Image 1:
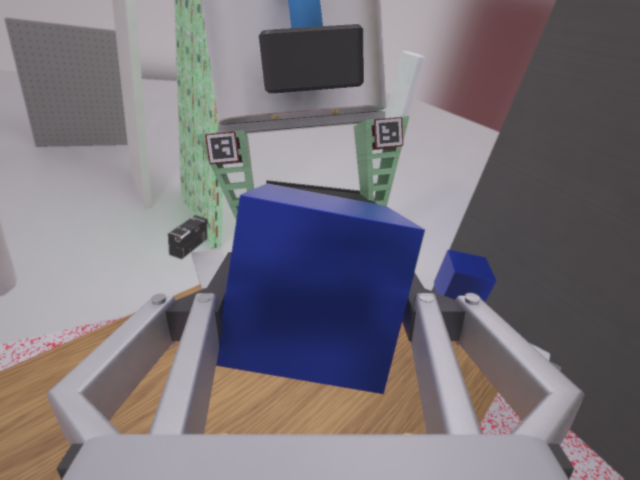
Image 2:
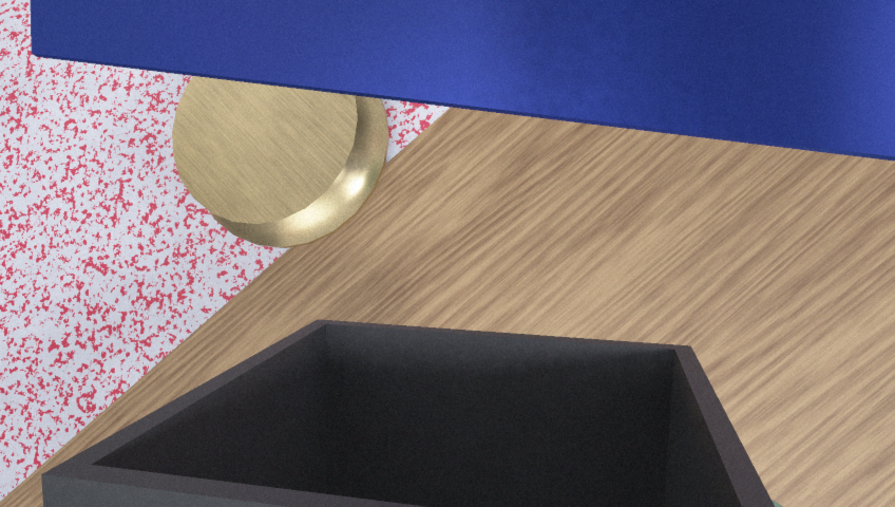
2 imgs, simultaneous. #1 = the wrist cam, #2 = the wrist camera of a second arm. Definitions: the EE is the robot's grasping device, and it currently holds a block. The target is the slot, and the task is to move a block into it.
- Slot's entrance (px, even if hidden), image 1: [316, 252]
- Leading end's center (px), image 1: [315, 252]
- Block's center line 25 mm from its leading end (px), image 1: [315, 266]
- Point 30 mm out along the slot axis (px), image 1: [322, 270]
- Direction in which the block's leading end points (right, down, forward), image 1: [0.00, -0.20, 0.98]
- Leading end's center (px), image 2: [496, 106]
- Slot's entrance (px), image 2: [457, 392]
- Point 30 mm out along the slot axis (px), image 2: [463, 156]
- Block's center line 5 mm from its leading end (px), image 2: [502, 57]
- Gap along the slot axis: 0.0351 m
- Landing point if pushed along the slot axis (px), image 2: [487, 428]
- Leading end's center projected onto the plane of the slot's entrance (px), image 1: [309, 233]
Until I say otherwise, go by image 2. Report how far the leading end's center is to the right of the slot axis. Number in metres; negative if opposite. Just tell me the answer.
0.0036
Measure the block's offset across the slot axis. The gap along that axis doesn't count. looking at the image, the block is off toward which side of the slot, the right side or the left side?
the right side
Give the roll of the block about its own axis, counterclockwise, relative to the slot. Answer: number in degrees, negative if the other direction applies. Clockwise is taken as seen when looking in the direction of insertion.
-3.8
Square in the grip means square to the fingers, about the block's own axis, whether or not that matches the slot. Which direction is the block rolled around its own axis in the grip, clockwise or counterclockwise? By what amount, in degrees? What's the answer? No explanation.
Clockwise, 10.7°
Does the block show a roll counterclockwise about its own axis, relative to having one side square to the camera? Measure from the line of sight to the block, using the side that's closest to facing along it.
No
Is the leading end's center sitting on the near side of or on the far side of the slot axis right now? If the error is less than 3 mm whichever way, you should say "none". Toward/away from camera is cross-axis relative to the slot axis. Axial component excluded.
Near side
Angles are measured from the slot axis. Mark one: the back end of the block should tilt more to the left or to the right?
left
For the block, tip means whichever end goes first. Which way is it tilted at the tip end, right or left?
left
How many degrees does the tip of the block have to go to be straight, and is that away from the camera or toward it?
5.2°, toward the camera
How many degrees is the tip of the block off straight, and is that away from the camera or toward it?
5.2°, away from the camera
